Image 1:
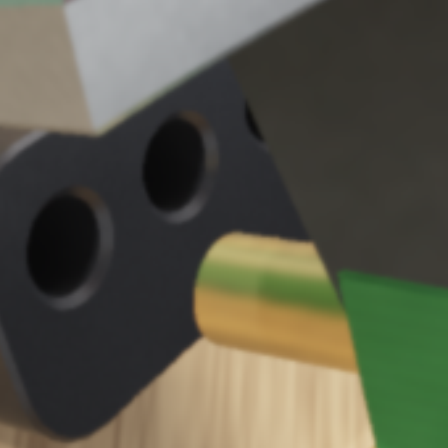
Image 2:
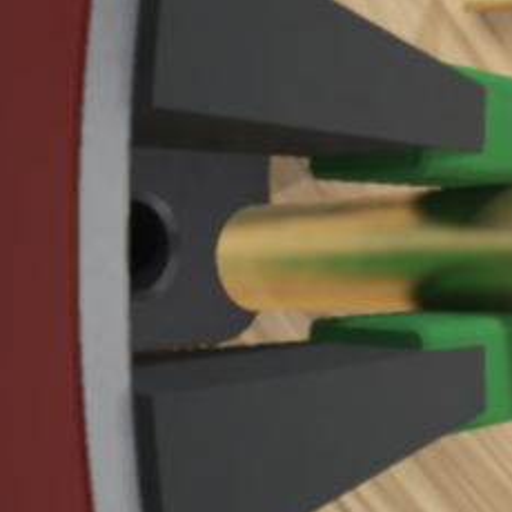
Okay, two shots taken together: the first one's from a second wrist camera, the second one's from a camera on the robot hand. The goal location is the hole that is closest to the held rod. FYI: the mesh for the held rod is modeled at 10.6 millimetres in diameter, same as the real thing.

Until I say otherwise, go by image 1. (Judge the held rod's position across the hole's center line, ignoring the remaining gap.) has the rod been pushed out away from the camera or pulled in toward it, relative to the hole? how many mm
pulled in toward the camera, 1 mm
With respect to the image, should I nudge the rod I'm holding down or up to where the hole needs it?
up
